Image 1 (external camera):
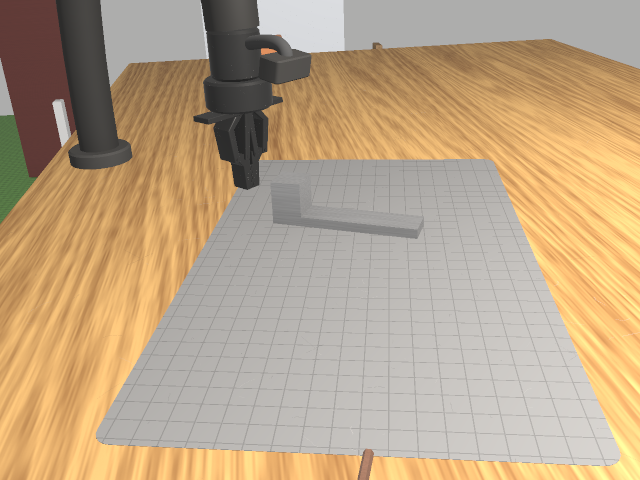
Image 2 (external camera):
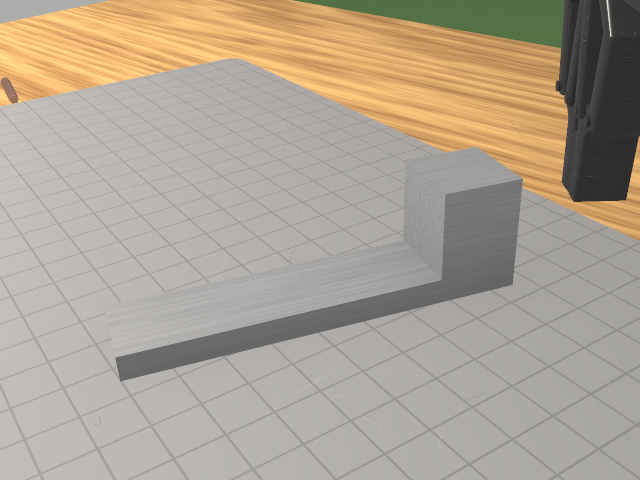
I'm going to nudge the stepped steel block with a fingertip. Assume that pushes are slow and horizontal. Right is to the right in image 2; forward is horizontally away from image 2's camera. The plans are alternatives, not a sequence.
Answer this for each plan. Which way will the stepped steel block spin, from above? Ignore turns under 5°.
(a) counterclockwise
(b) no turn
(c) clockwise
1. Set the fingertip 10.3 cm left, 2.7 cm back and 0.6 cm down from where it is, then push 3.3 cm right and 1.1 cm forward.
b
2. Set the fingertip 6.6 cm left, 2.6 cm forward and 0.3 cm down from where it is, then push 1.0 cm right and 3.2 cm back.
c
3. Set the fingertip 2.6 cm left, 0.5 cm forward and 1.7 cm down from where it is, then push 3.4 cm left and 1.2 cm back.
b
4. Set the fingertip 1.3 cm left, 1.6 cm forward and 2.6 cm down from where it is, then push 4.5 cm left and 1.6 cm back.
b
